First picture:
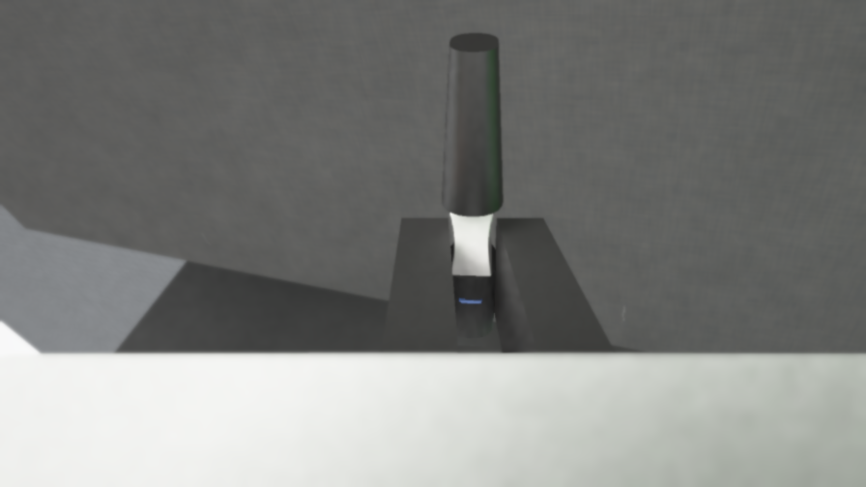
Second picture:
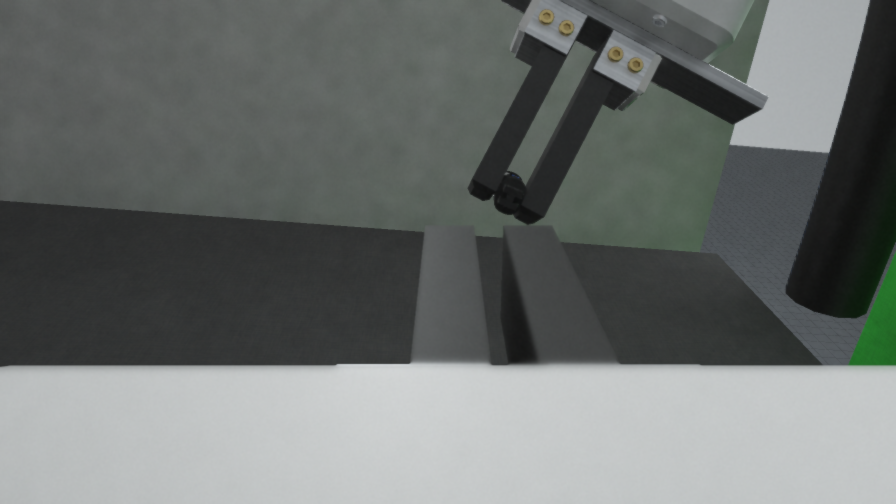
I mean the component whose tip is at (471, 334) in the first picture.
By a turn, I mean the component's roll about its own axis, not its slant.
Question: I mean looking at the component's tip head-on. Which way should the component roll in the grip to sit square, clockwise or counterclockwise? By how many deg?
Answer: 5 degrees clockwise
